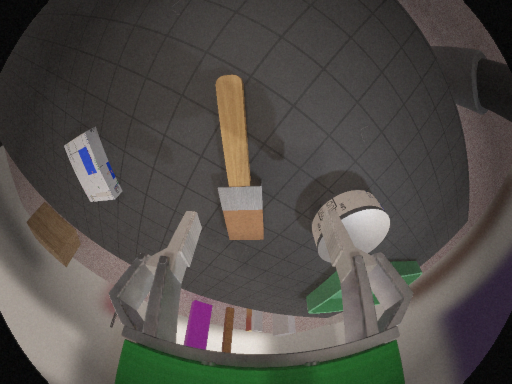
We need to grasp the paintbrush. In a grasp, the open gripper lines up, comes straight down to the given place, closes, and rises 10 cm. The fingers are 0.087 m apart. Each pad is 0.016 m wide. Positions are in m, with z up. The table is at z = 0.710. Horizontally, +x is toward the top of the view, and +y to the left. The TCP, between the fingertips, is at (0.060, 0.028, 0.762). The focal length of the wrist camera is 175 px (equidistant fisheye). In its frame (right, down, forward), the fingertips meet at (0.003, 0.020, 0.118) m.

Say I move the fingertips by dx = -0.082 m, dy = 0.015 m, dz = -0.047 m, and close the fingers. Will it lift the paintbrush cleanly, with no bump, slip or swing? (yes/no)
no

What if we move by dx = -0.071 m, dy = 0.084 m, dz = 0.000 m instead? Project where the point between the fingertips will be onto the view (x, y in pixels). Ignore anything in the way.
(179, 265)

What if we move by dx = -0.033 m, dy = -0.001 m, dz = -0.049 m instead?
(260, 210)
